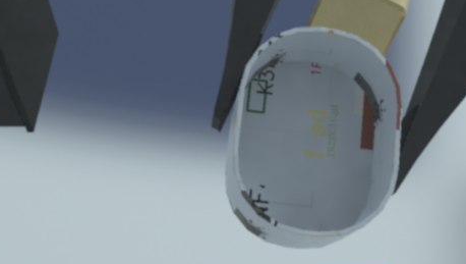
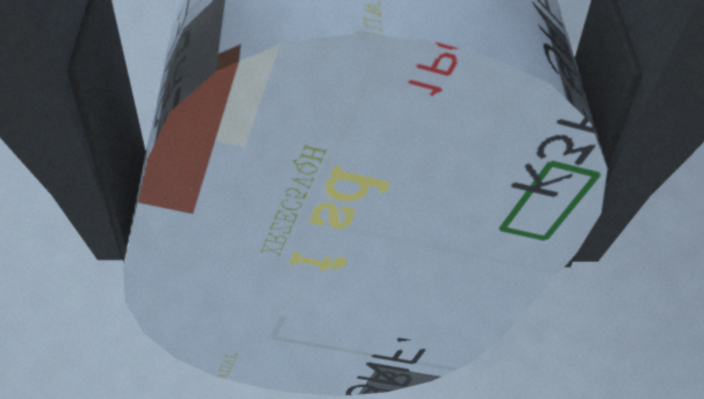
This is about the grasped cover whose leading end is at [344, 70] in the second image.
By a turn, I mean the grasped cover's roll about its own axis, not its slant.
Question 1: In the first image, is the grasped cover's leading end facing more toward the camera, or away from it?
toward
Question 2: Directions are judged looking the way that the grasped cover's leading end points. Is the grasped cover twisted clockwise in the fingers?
yes
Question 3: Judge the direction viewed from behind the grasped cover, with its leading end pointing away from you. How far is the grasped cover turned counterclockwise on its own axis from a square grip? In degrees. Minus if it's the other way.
-18
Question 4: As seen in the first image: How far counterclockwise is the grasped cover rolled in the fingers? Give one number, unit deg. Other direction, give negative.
+18
